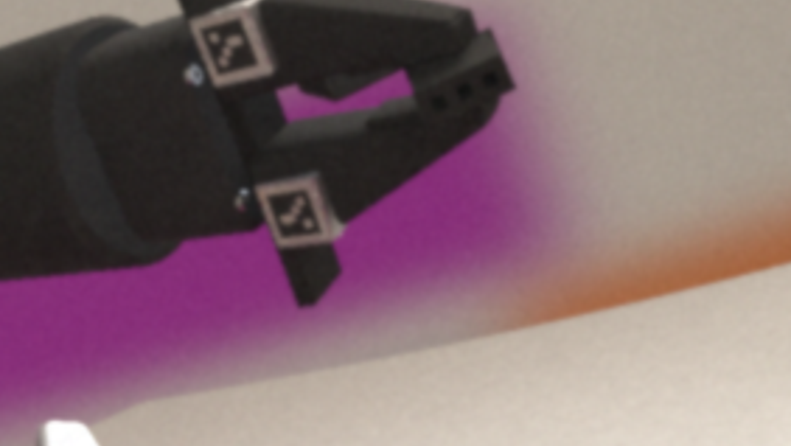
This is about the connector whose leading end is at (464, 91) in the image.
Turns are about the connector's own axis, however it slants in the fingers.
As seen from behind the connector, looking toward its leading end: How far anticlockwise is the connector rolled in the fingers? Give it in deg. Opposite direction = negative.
-6
